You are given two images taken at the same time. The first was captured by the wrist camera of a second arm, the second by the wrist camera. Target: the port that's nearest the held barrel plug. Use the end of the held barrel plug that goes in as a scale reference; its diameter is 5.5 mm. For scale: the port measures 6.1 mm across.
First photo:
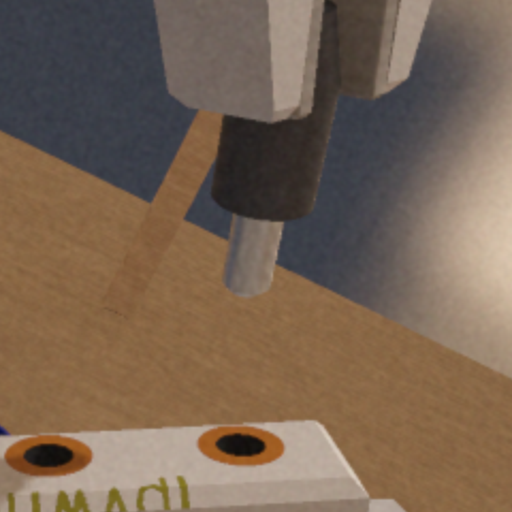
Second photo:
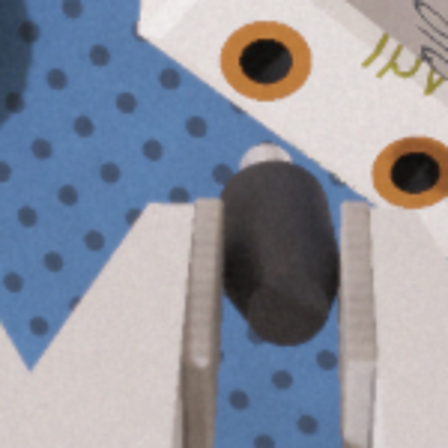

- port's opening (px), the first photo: (240, 445)
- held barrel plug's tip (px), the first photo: (244, 288)
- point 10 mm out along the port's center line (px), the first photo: (247, 369)
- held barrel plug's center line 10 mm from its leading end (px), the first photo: (260, 206)
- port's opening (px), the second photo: (266, 61)
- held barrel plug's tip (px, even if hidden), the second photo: (265, 165)
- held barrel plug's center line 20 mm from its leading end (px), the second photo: (279, 253)
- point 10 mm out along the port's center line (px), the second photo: (266, 107)
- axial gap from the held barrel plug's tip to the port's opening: 20 mm
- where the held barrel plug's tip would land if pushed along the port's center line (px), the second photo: (265, 71)
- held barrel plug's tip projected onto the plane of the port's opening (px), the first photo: (232, 441)
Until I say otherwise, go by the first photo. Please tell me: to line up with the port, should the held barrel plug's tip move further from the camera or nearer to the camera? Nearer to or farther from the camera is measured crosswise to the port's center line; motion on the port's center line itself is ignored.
nearer
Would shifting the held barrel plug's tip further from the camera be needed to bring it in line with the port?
no
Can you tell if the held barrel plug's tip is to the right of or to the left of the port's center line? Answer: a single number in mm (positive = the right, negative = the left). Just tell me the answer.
-1
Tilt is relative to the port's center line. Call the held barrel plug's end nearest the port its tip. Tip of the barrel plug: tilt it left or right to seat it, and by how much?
Right by 6°
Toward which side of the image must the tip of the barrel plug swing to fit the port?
Right
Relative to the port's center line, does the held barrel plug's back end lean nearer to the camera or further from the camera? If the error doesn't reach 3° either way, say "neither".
nearer
